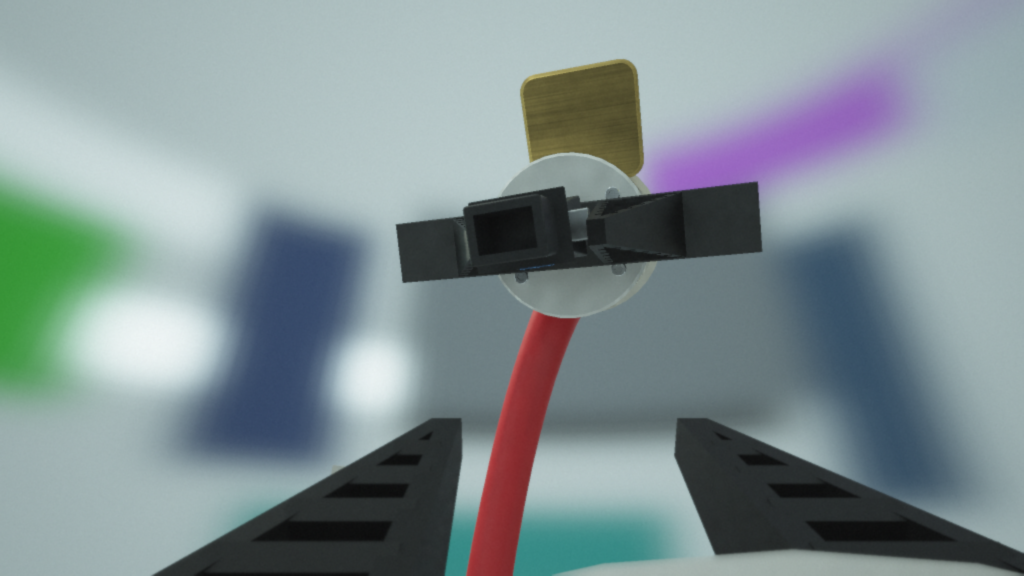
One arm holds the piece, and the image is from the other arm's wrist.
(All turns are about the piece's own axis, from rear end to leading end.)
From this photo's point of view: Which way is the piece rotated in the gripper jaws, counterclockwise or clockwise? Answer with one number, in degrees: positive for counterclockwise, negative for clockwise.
+3

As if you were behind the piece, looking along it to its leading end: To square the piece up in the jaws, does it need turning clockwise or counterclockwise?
counterclockwise

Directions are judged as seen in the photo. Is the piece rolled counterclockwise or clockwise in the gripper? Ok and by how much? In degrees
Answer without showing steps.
counterclockwise, 3°
